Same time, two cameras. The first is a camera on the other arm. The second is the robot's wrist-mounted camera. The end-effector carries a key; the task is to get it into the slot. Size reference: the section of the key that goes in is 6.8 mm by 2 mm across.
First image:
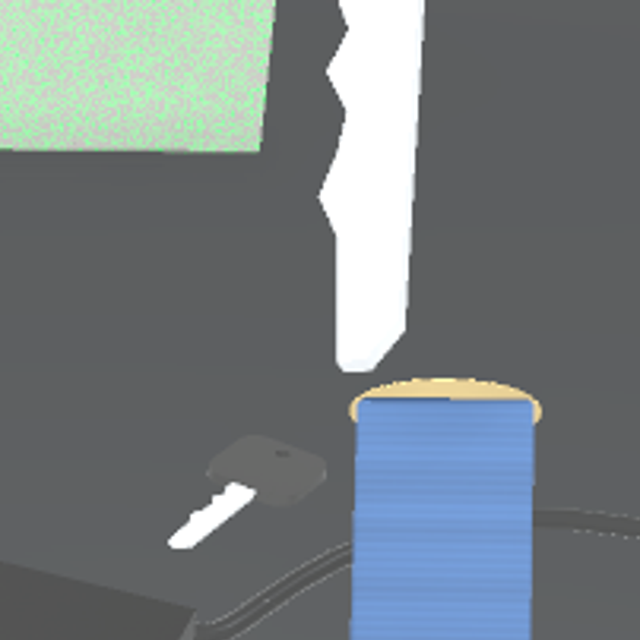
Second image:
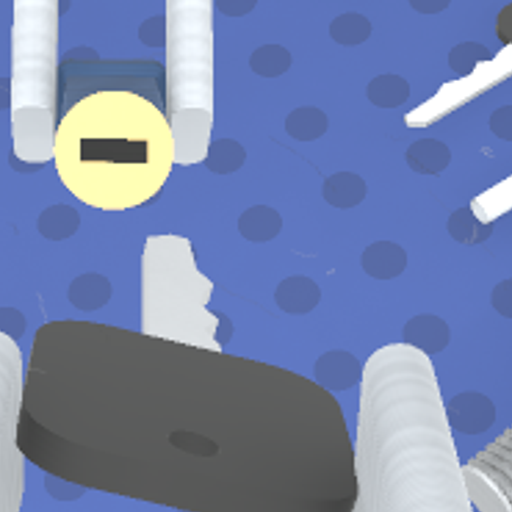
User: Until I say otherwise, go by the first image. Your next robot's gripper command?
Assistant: Tilt the key's back end 4° closer to the camera, pivoting on its tip. Turn it 13° counterclockwise, as seen from its back end. Shift the key 6.4 mm right and 8.9 mm closer to the camera. Then slide it straight in.
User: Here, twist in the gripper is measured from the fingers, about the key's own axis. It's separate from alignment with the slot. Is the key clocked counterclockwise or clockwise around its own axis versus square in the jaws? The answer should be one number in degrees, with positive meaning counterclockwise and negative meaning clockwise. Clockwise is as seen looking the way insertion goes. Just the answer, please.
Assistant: -13
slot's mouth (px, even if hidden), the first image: (445, 413)
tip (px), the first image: (353, 366)
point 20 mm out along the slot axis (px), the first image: (451, 132)
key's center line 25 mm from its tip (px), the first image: (374, 56)
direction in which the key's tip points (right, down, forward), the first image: [-0.07, 0.98, -0.21]
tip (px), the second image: (176, 245)
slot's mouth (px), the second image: (113, 150)
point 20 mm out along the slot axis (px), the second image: (116, 187)
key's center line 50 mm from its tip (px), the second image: (187, 439)
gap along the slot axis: 6.5 mm
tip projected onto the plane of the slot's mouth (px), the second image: (173, 231)
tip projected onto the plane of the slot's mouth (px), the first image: (351, 453)
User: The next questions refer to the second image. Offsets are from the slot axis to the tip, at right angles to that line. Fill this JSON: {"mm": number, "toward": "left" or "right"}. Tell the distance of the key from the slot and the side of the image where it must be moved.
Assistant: {"mm": 6.5, "toward": "left"}
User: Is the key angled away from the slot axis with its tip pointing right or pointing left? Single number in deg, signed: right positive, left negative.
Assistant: 2
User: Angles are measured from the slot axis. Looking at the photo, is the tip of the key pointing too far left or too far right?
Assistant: It's pointing too far right.
